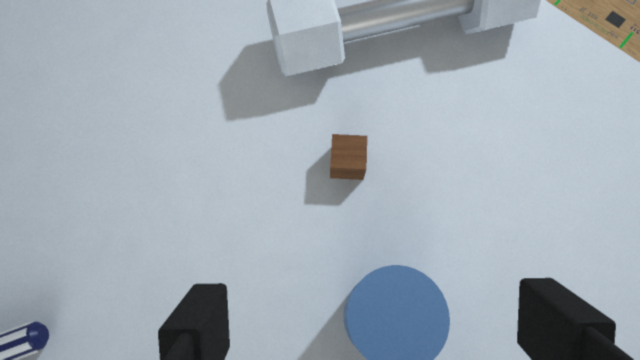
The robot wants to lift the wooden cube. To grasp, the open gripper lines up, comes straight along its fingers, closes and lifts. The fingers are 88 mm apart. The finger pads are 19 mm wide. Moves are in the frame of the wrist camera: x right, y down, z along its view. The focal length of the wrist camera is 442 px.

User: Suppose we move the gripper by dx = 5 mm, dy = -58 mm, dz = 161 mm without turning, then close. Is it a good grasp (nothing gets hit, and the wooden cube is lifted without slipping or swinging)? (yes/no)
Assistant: yes

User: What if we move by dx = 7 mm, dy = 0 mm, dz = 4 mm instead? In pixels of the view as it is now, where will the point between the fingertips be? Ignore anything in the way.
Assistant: [395, 310]

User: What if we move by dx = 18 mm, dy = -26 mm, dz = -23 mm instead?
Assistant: [453, 239]
